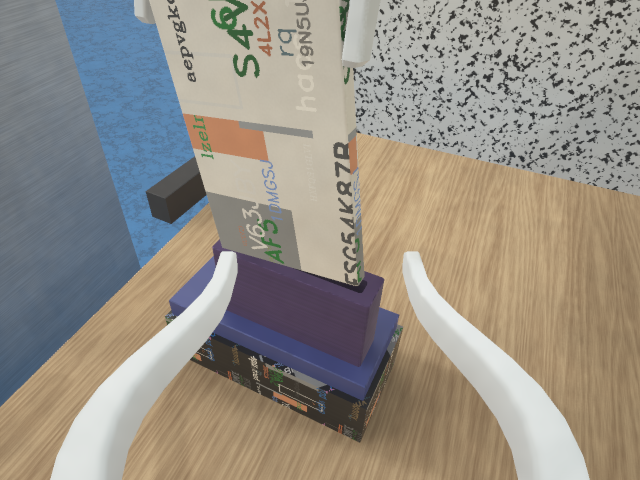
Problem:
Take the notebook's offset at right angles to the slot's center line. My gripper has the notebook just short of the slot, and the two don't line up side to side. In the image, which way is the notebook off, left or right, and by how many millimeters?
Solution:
Left, 3.3 mm

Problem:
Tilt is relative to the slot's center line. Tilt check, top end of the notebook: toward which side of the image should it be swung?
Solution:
Right

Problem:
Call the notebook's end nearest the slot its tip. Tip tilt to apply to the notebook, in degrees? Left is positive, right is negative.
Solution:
+7°

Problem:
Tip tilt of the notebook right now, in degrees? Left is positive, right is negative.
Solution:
-7°

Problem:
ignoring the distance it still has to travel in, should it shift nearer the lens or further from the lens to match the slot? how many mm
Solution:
further from the lens, 11.7 mm

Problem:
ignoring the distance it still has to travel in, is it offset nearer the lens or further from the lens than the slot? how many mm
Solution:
nearer the lens, 11.7 mm

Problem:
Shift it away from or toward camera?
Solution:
Away

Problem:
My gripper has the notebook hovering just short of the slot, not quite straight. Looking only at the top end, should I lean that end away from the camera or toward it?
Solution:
Toward the camera.

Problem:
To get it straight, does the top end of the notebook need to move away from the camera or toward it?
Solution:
Toward

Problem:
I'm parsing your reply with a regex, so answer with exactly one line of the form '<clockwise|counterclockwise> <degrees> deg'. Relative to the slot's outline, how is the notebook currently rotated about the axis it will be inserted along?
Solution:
clockwise 2 deg

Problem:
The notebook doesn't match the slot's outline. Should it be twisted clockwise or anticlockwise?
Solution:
anticlockwise

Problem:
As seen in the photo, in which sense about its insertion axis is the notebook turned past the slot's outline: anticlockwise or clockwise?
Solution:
clockwise
